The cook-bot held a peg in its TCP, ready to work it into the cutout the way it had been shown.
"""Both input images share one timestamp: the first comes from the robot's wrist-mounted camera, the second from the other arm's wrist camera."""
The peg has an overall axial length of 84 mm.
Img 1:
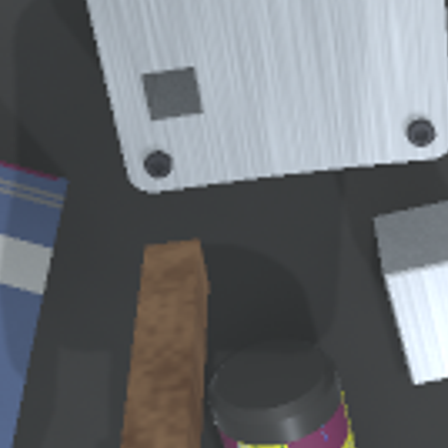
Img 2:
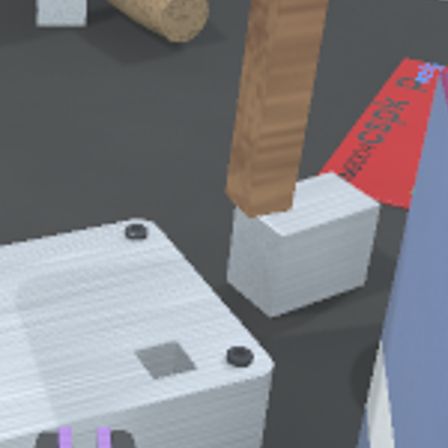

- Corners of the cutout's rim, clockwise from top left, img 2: (133, 350), (176, 340), (197, 368), (153, 379)
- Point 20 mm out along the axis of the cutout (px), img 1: (166, 149)
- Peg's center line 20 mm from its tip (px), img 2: (274, 96)
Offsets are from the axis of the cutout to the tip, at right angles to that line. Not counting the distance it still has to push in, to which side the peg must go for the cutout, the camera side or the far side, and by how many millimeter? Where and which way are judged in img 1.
To the camera side, 14 mm.
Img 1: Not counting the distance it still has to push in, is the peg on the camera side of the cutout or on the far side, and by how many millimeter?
On the far side, 14 mm.
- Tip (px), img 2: (257, 204)
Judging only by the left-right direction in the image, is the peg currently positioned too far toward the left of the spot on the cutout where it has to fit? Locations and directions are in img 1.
No
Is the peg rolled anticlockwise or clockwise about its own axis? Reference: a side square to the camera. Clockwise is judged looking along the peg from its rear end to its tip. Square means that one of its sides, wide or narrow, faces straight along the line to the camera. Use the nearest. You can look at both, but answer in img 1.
Anticlockwise
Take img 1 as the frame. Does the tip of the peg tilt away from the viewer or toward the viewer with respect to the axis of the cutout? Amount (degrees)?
1° toward
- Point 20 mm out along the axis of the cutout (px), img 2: (173, 266)
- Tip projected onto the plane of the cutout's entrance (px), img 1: (184, 170)
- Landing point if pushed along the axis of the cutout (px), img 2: (238, 344)
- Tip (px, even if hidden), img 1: (177, 263)
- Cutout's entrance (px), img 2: (165, 359)
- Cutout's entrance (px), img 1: (172, 94)
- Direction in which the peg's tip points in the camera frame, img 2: [-0.02, 0.80, 0.60]
